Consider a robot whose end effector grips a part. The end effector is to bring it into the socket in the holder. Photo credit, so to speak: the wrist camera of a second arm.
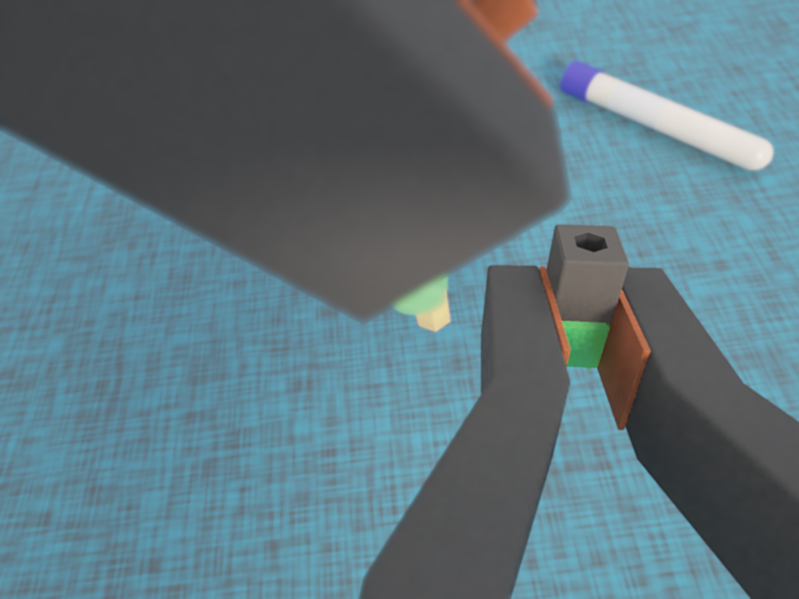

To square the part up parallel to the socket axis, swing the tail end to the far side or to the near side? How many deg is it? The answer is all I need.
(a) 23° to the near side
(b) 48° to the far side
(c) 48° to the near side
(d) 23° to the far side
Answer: d
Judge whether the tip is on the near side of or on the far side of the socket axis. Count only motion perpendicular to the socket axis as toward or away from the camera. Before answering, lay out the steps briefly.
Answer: Tip at (433, 316), socket at (590, 242)
Gap along the axis ≈ 0.9 mm
Pushed straight in, it lands at (433, 321)
Its miss has a component of 99.9 px to the near side
Scale that way ≈ 4.24 px/mm
Offset = 99.9 / 4.24 = 23.6 mm
Final answer: near side
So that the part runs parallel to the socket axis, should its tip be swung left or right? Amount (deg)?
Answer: left, 2°
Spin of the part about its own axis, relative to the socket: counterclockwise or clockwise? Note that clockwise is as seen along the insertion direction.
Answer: counterclockwise
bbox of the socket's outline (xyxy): [574, 232, 607, 252]
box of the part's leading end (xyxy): [417, 301, 449, 331]
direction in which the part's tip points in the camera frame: [0.14, 0.47, 0.87]
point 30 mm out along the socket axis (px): (640, 40)
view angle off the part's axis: 27°
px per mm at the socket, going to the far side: 3.6
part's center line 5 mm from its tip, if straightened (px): (434, 286)
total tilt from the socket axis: 23°
